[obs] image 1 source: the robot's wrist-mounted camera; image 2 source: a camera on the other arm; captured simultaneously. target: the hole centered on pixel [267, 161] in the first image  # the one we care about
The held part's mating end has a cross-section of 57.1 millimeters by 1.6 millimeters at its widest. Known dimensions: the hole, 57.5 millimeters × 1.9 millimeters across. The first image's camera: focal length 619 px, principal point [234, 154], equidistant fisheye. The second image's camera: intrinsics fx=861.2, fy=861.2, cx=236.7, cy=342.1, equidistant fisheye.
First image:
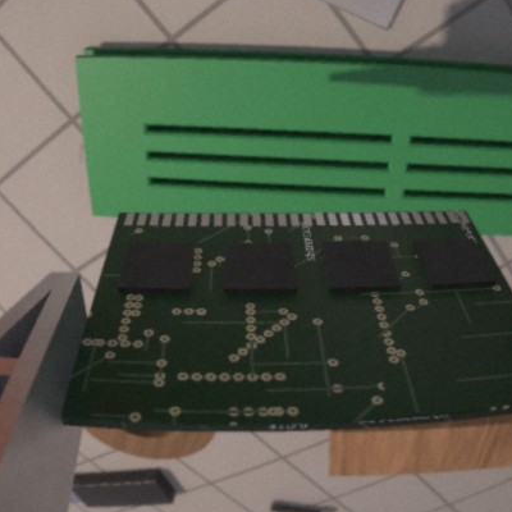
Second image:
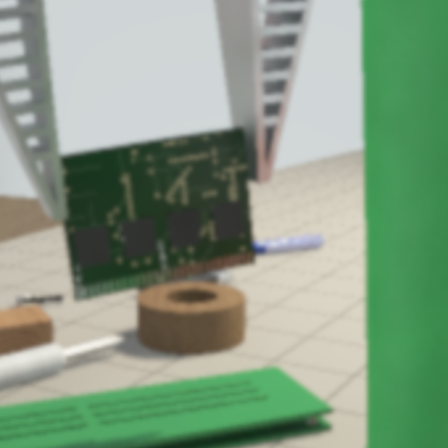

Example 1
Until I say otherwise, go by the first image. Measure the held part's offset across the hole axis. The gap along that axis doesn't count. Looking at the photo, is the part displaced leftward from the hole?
No

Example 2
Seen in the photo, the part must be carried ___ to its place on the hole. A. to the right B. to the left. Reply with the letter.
B

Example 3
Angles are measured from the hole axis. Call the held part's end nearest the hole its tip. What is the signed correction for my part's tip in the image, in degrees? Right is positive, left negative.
6.0°

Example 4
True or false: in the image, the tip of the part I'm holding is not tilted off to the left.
False

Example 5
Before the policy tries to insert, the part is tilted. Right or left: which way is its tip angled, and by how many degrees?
Left, 6.0 degrees

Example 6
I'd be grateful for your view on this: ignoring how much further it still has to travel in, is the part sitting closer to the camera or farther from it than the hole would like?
closer

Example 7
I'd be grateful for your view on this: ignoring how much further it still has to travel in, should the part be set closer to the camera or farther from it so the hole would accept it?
farther

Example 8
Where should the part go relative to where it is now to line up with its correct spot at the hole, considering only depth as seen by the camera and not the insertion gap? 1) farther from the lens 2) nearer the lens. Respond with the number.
1
